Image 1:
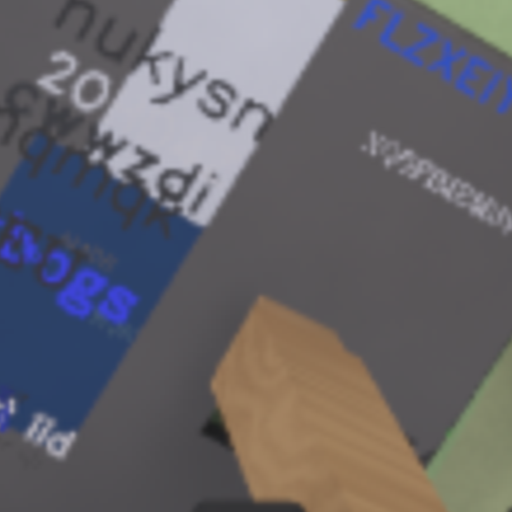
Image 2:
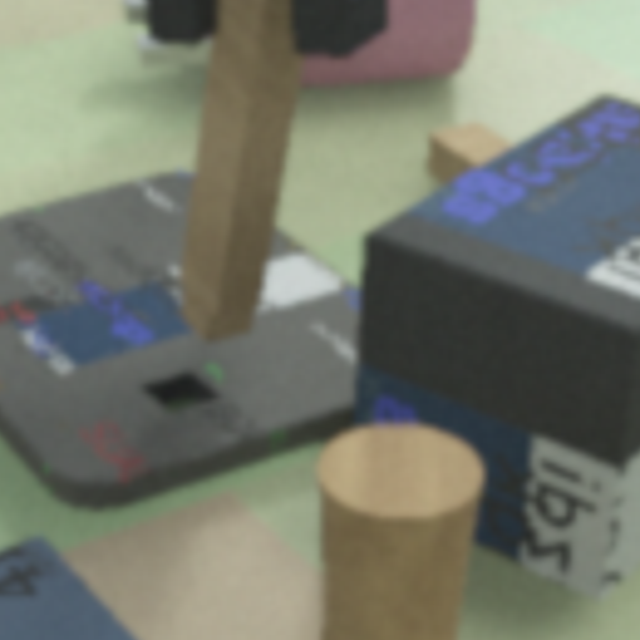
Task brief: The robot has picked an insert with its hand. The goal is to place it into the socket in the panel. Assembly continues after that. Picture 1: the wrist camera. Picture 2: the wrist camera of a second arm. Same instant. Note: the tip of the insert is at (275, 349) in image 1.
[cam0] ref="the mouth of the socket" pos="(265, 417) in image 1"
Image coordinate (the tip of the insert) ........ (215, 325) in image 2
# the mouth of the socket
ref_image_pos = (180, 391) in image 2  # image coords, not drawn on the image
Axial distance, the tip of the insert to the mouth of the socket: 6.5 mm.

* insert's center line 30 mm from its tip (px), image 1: (342, 490)
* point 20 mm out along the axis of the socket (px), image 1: (265, 510)
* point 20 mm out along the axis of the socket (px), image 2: (177, 264)
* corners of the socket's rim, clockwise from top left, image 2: (139, 386), (191, 370), (221, 397), (168, 414)
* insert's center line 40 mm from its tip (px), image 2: (255, 65)
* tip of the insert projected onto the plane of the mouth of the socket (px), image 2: (215, 364)
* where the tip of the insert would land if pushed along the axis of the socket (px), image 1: (275, 323)

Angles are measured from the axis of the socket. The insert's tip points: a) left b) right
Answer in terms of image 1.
a

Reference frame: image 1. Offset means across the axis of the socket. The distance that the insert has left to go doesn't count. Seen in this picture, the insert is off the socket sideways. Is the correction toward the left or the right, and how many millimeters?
Toward the left, 1.0 mm

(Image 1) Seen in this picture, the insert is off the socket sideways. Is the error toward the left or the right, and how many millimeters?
Toward the right, 1.0 mm

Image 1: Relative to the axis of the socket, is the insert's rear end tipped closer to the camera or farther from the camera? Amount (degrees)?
0°

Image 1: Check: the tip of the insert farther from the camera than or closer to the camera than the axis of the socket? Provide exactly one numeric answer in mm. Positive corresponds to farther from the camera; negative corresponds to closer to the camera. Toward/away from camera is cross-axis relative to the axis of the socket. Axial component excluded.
-8.6

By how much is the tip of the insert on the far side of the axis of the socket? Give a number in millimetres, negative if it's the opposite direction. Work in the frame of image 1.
-8.6

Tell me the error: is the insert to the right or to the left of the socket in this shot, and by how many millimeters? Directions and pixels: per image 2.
To the right, 5.1 millimeters

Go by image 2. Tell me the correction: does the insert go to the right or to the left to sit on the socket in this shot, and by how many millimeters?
To the left, 5.1 millimeters
